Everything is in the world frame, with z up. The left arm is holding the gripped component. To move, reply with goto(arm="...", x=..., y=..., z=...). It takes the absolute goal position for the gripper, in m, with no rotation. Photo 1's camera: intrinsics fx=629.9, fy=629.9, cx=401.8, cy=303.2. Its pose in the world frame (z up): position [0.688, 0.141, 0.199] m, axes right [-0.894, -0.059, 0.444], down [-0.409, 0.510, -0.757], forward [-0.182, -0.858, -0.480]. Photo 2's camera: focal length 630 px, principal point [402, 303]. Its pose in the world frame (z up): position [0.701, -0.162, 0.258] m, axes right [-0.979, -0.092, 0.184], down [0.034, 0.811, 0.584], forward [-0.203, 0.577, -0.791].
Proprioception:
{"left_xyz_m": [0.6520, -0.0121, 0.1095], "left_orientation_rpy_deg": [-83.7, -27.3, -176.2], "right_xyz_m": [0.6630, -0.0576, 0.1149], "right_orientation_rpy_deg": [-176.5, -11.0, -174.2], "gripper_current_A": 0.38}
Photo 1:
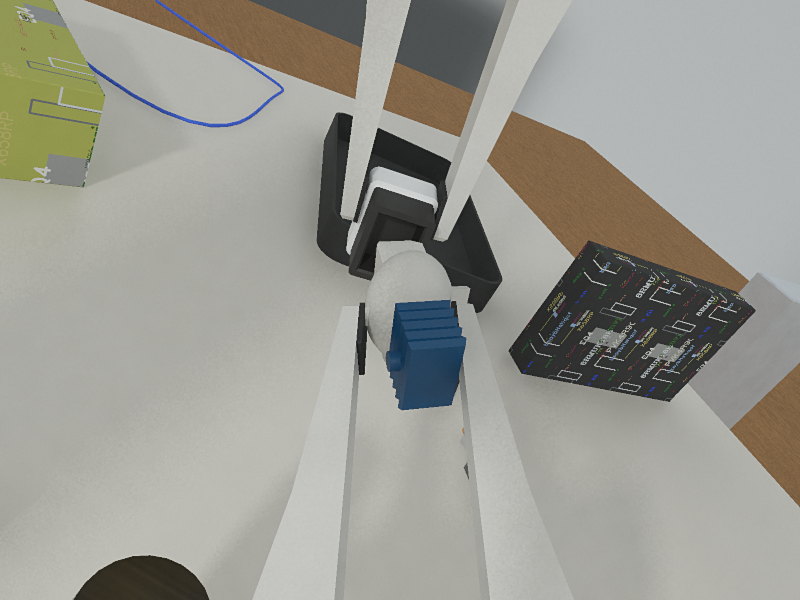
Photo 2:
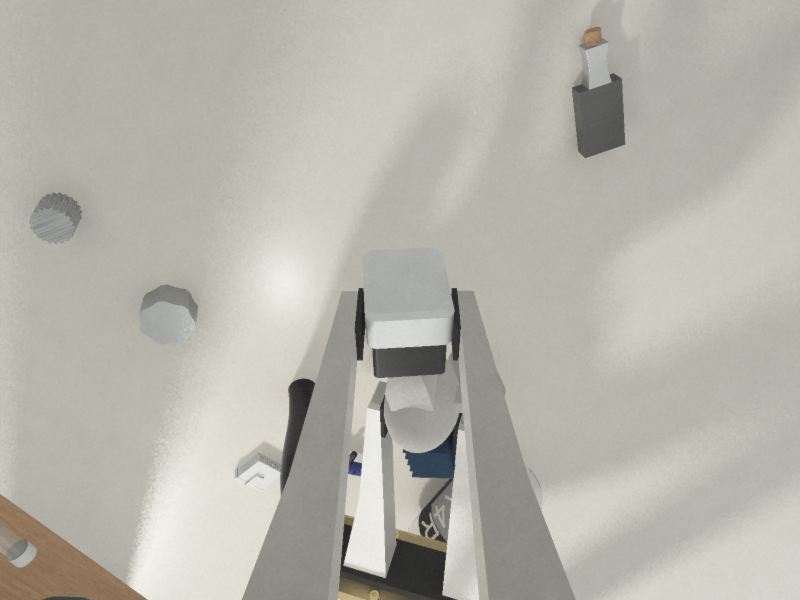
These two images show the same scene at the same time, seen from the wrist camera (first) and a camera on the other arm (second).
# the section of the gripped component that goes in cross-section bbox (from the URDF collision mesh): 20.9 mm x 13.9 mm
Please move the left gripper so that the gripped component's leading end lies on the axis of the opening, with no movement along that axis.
goto(arm="left", x=0.6526, y=-0.0120, z=0.1094)
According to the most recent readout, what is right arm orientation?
[-176.5, -11.0, -174.2]
